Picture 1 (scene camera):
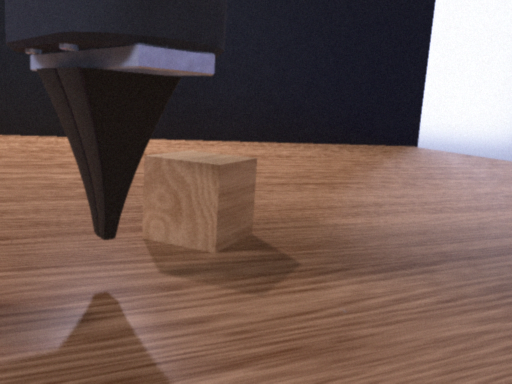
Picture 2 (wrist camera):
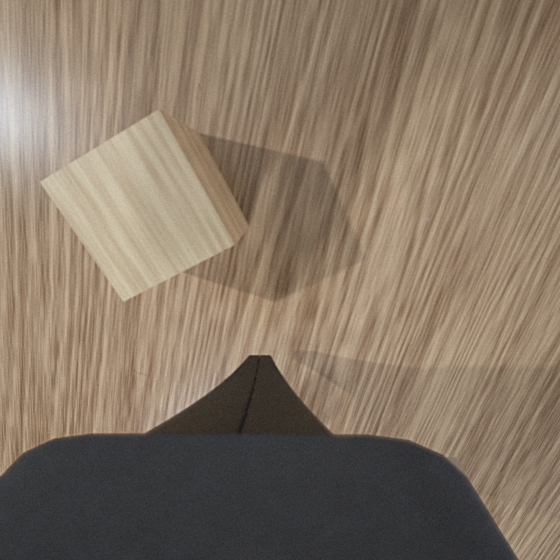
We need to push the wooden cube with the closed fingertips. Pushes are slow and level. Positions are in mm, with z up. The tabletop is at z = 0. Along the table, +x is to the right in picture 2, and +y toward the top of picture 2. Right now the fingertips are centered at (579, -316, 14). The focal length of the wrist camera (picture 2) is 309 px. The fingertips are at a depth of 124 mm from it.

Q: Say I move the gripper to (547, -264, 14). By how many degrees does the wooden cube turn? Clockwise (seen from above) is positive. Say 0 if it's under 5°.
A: 27

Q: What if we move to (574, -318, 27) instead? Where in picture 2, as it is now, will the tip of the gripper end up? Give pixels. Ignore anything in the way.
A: (242, 382)
